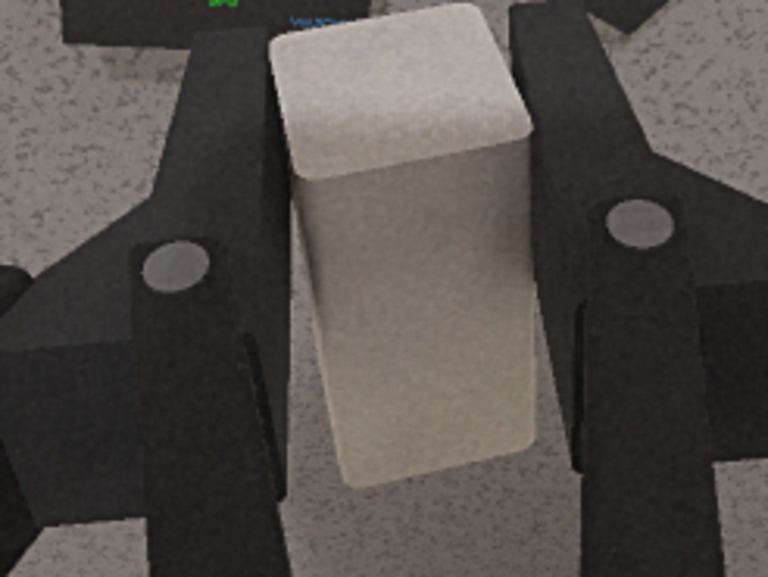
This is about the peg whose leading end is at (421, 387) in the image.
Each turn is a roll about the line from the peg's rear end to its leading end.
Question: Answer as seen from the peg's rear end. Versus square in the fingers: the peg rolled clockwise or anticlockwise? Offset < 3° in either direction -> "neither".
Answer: anticlockwise
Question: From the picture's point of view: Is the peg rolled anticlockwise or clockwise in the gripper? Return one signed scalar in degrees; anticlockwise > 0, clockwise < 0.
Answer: 8.7
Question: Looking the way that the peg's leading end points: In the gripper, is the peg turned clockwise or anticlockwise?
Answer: anticlockwise
